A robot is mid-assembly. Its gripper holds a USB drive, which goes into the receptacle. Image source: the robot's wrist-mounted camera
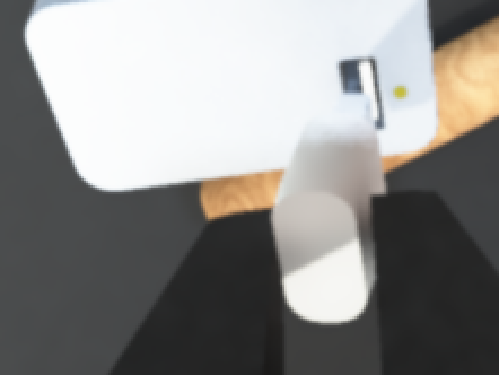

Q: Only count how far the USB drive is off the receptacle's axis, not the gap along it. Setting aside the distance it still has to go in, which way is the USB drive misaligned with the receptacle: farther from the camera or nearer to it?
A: Farther
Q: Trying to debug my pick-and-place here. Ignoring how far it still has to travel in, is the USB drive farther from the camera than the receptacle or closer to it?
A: Farther
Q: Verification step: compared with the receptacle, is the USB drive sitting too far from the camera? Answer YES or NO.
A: YES
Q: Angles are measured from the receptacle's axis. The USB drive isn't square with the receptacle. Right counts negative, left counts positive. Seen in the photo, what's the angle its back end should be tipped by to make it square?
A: -11°
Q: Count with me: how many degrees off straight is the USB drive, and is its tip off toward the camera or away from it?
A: 10 degrees, away from the camera.
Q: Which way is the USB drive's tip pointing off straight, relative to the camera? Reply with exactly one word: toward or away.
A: away
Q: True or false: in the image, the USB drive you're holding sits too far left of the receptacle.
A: True
